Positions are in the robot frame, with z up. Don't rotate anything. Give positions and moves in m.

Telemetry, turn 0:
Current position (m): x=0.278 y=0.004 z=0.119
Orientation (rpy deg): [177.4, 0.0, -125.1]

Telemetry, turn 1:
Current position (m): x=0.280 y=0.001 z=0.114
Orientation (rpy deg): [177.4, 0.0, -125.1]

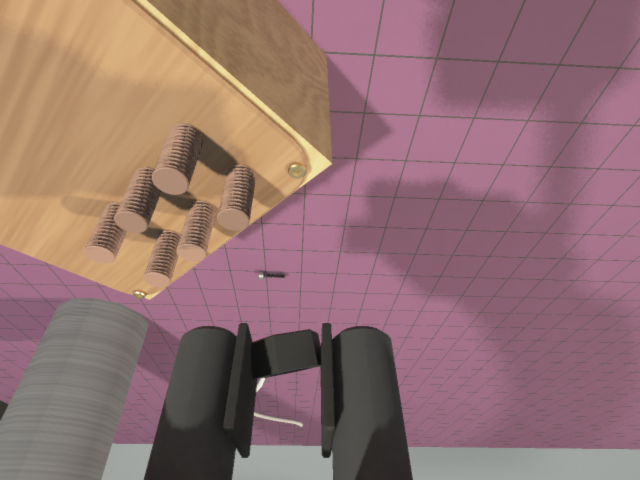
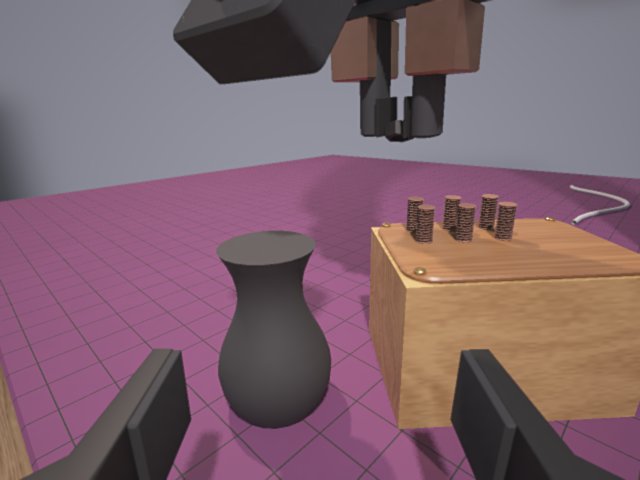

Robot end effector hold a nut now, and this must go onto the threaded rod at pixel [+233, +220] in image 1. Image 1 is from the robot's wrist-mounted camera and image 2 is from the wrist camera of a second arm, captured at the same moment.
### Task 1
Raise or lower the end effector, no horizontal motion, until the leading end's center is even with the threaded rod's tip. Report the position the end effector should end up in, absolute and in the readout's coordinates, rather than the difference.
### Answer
x=0.280 y=0.001 z=0.086
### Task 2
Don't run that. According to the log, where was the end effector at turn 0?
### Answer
x=0.278 y=0.004 z=0.119
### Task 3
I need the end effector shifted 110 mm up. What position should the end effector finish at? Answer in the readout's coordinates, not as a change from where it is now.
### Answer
x=0.280 y=0.001 z=0.224
